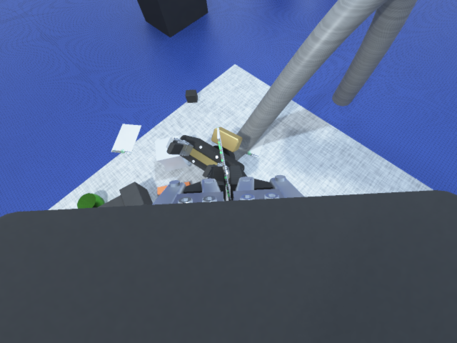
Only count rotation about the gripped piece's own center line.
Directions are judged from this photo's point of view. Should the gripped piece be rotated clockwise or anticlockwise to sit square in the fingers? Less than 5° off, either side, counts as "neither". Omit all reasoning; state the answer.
Clockwise

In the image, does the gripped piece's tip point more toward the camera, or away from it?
Away

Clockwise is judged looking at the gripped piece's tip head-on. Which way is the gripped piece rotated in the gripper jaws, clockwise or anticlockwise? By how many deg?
7° clockwise

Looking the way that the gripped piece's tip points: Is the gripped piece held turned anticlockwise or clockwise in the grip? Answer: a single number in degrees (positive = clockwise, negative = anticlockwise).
-7

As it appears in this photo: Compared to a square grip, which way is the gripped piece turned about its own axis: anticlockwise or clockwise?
Anticlockwise
